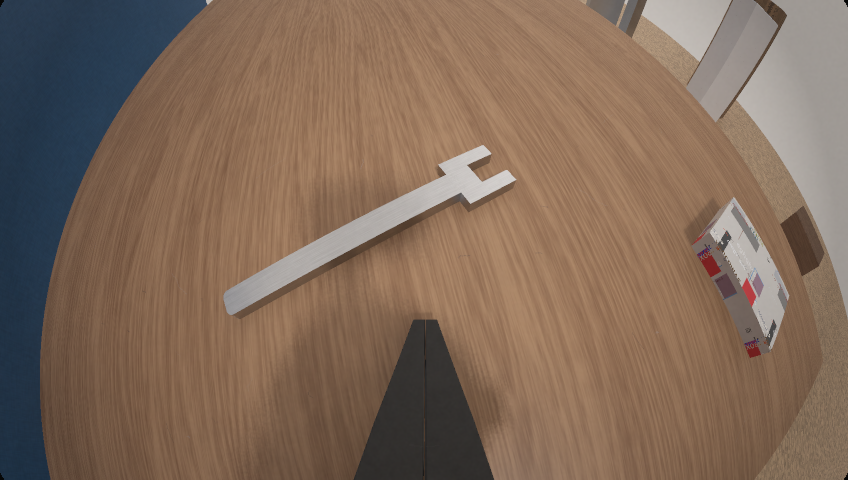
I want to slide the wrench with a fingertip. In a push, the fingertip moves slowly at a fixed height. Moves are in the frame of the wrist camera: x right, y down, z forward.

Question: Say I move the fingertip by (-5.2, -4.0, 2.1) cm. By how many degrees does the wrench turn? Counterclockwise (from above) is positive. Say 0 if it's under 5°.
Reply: -17

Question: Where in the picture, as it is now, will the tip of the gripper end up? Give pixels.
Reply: (317, 230)
